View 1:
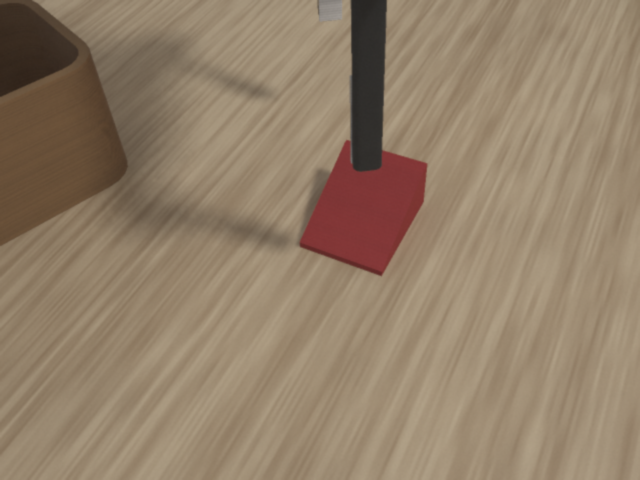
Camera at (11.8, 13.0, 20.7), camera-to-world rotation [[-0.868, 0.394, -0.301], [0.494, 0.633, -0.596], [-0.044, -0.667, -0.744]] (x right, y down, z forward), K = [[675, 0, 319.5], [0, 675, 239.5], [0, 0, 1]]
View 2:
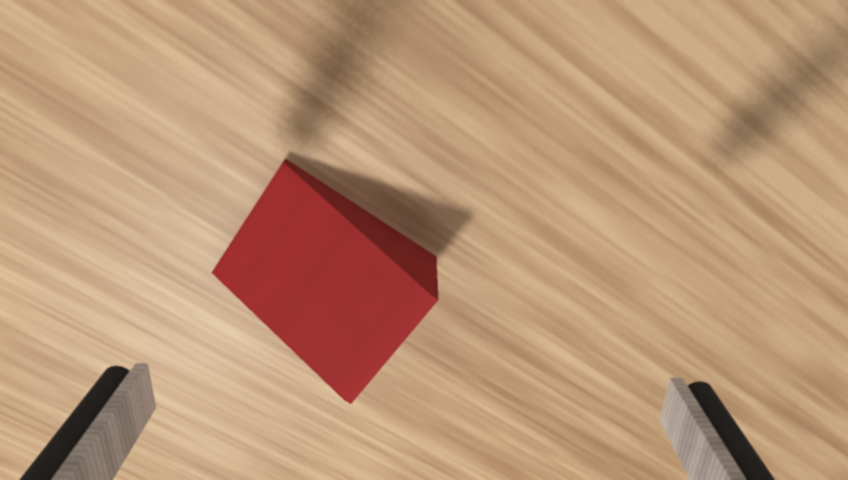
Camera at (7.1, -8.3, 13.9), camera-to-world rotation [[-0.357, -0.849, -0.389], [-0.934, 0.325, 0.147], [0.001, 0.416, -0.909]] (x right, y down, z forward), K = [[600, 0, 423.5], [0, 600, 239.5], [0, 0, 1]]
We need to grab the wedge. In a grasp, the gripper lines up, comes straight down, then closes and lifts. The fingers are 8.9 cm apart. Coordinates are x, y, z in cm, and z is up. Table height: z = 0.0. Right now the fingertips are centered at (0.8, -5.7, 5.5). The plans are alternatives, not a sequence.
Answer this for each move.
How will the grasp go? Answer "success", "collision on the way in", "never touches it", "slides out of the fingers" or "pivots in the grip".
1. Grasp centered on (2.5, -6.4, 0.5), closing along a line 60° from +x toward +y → slides out of the fingers
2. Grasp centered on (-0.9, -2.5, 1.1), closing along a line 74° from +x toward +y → slides out of the fingers
